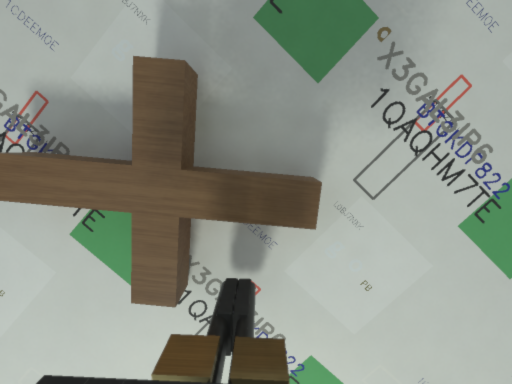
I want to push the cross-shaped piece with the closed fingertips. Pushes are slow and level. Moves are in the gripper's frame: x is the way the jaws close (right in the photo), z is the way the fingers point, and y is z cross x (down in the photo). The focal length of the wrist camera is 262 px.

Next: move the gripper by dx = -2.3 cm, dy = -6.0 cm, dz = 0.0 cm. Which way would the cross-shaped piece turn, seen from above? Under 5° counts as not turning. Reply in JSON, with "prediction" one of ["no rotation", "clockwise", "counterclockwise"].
{"prediction": "counterclockwise"}

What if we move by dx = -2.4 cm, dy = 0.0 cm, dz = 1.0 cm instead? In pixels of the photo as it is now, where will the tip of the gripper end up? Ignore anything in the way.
[196, 284]

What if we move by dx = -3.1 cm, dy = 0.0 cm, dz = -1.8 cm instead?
[167, 314]
